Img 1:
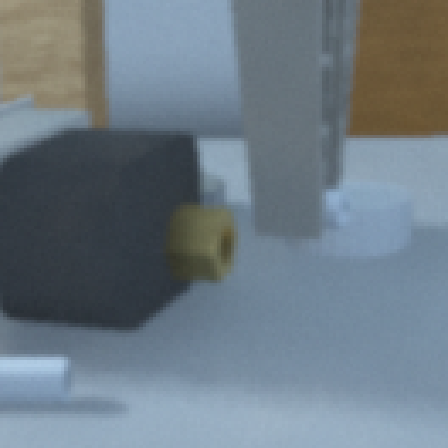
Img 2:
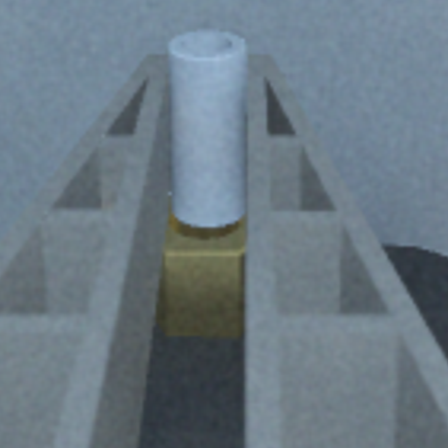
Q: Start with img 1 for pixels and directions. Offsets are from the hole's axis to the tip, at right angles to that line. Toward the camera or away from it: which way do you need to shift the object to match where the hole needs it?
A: Away
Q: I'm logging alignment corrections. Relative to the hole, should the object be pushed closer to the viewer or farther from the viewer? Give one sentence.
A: It should be pushed farther from the viewer.
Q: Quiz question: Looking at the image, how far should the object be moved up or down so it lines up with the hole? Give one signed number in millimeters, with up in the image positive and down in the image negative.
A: -9.9 mm
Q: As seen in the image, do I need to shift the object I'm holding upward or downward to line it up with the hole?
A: downward
